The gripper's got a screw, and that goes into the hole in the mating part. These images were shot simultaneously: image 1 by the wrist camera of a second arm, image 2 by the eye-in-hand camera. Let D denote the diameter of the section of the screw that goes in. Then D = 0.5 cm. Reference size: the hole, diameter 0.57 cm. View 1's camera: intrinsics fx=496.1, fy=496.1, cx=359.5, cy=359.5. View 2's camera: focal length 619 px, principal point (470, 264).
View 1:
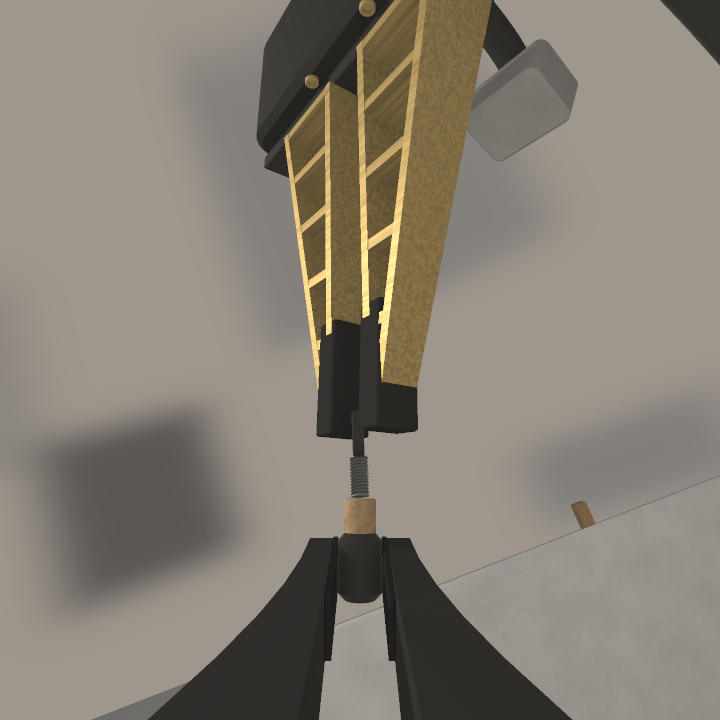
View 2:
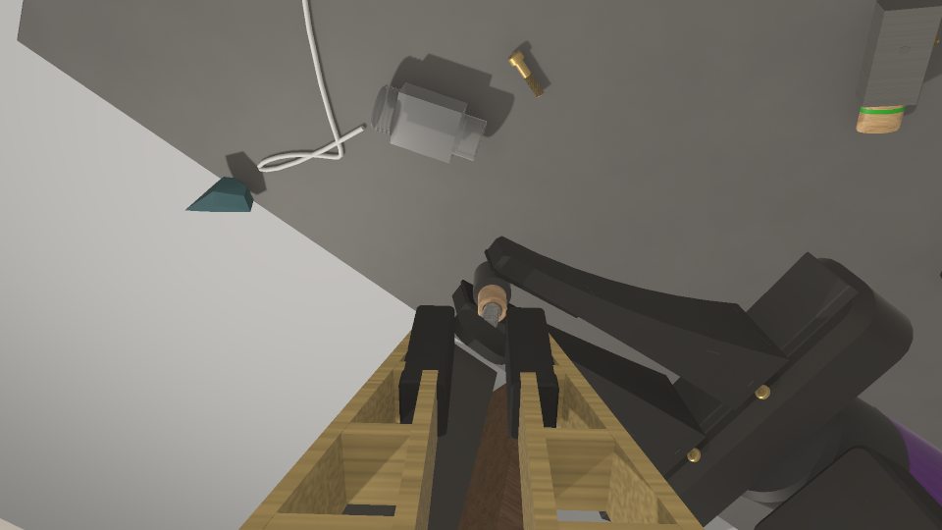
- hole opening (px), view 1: (359, 498)
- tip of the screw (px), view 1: (360, 496)
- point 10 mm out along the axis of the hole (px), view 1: (359, 459)
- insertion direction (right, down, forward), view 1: [0.00, 0.97, -0.24]
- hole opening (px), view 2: (492, 310)
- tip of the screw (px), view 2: (492, 311)
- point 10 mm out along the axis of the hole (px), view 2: (492, 328)
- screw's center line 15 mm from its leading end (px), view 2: (483, 335)
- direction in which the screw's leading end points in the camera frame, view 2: [0.18, -0.34, 0.92]
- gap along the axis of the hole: 0.5 mm
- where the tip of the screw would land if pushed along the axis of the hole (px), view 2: (492, 310)
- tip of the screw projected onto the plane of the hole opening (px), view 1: (360, 498)
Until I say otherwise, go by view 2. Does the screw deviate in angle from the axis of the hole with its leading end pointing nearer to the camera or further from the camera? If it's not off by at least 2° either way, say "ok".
further
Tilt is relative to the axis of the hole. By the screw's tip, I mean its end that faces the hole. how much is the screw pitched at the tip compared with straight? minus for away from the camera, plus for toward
-4°
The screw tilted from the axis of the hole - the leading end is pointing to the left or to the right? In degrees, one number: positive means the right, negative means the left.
9
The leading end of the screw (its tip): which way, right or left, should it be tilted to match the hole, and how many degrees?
Left, 9°
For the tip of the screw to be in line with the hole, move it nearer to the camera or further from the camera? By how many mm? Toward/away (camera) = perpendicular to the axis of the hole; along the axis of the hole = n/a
0.1 mm further
